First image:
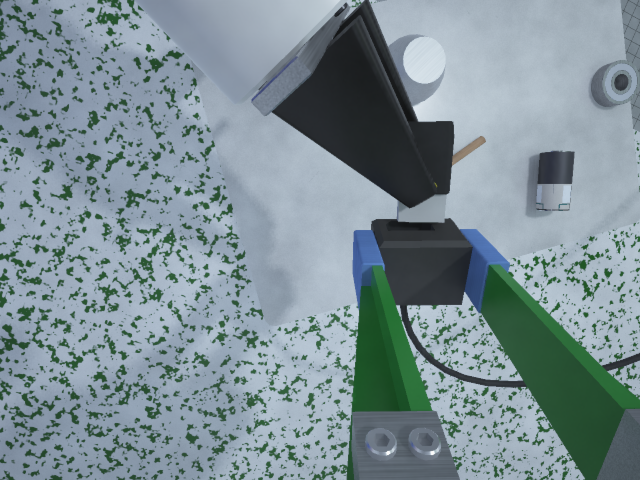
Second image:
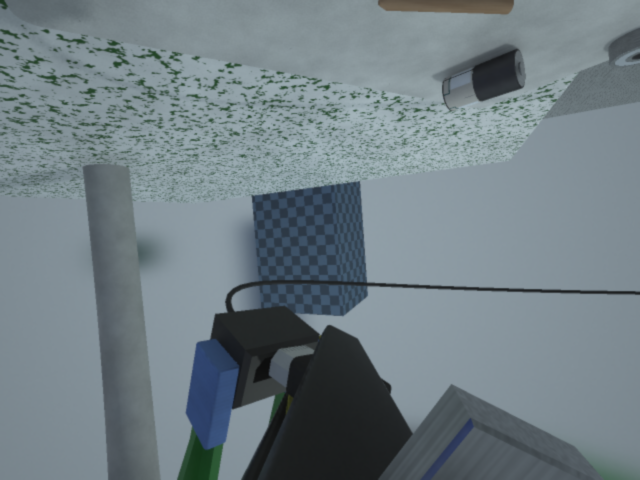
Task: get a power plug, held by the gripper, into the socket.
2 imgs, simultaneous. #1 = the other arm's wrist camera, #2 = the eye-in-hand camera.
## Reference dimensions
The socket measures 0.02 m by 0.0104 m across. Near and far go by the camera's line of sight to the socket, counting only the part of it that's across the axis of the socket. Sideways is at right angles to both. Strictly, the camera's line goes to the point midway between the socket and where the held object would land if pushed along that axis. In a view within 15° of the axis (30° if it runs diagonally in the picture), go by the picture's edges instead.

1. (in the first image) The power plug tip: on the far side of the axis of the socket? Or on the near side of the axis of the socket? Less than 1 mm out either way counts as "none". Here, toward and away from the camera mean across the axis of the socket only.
Far side

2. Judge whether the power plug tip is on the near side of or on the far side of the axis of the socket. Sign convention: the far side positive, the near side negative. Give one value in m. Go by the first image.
0.004

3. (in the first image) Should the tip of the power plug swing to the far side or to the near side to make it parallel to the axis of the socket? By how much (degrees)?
11.7 degrees to the far side

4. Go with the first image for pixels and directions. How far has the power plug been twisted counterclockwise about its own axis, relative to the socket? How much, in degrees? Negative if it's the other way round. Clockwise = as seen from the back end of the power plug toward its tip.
-4.4

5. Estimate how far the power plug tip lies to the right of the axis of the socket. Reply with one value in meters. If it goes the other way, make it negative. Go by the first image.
0.004

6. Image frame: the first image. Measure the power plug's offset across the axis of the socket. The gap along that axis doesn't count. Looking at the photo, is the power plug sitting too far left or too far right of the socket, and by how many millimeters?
Too far right, 4 mm

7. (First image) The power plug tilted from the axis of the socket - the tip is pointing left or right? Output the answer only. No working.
Right

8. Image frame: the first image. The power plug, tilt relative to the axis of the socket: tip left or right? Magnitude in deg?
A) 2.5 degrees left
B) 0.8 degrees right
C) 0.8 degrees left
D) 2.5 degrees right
D

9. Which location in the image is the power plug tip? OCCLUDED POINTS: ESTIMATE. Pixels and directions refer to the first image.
(419, 220)

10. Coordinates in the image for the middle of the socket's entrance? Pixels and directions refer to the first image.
(409, 225)

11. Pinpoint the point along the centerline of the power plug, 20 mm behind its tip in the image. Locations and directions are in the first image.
(422, 174)

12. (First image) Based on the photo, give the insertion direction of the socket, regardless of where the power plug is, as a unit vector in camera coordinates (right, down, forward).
[0.01, 0.89, 0.45]

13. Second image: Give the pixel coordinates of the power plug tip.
(290, 358)

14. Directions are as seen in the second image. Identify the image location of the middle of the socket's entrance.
(277, 365)

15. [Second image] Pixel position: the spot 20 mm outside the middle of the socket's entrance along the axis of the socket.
(307, 398)

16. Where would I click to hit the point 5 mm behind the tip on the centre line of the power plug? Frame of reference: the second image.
(297, 363)

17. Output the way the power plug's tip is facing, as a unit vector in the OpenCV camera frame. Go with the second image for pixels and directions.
[-0.68, -0.10, 0.73]

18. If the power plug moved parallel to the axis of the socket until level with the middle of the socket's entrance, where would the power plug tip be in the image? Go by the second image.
(288, 357)

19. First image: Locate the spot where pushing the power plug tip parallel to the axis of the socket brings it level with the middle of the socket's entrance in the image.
(418, 222)
